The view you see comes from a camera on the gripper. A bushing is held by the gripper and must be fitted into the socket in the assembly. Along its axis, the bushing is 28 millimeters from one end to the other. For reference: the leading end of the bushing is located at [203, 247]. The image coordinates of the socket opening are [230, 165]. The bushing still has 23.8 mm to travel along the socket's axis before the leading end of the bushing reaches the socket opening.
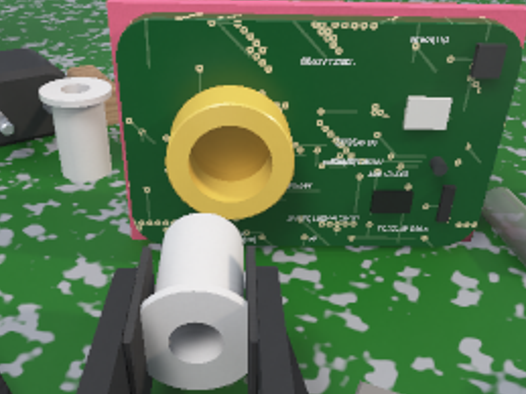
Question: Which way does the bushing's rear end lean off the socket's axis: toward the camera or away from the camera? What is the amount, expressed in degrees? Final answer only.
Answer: Away, 0.1 degrees
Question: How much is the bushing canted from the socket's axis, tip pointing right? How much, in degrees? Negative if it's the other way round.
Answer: -0.1
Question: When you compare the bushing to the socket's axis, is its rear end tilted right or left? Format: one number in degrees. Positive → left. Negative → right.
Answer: -0.1
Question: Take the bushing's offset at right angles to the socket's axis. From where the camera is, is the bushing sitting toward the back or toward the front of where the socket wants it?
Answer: back
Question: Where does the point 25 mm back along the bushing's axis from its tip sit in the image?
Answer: [197, 329]
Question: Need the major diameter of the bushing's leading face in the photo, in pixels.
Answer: 80 px
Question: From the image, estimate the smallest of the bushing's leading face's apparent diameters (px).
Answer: 66 px
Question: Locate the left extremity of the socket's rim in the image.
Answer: [188, 163]
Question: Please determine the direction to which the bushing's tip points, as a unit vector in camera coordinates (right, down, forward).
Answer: [-0.03, -0.56, 0.83]
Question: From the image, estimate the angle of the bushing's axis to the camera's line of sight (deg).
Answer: 34.1 degrees
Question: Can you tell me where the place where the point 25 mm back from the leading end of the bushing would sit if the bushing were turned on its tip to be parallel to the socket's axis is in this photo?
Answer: [196, 329]
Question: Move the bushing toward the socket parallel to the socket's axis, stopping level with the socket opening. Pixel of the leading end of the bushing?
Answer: [207, 191]
